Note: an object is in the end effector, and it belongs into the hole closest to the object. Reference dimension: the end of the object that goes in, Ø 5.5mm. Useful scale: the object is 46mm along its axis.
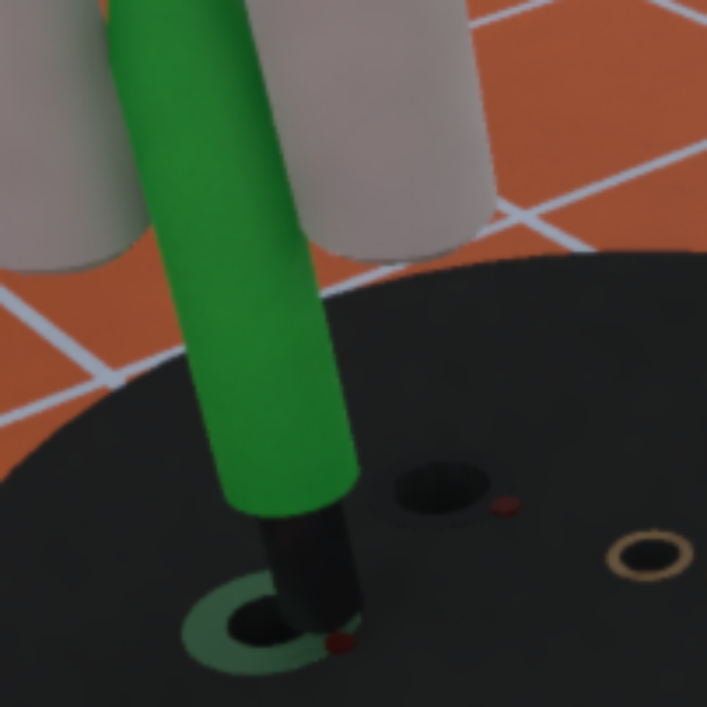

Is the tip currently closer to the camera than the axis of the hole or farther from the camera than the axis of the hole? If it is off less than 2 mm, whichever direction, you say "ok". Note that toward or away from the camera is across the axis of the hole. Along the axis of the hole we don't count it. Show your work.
Tip at [324, 617], hole at [272, 620]
Gap along the axis ≈ 0.2 mm
Pushed straight in, it lands at [325, 619]
Its miss has a component of 9.7 px closer to the camera
Scale that way ≈ 8.55 px/mm
Offset = 9.7 / 8.55 = 1.1 mm
Final answer: ok

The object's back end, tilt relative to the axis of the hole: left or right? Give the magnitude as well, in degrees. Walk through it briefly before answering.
Tip at [324, 617]
30 mm back along its center line: [224, 203]
If it were straight, that would be at [234, 203]
The difference has a component of 9.9 px left
At about 17.57 px/mm, that's 9.9 / 17.57 = 0.6 mm
Its back end leans asin(0.6 / 30) = 1° that way, so its tip points right
Final answer: 1° left

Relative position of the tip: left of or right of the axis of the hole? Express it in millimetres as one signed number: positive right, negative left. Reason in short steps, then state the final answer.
Tip at [324, 617], hole at [272, 620]
Gap along the axis ≈ 0.2 mm
Pushed straight in, it lands at [325, 619]
Its miss has a component of 51.8 px right
Scale that way ≈ 15.28 px/mm
Offset = 51.8 / 15.28 = 3.4 mm
Final answer: 3.4
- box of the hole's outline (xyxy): [226, 594, 318, 647]
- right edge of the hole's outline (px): [318, 611]
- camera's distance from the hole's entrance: 15.2 cm
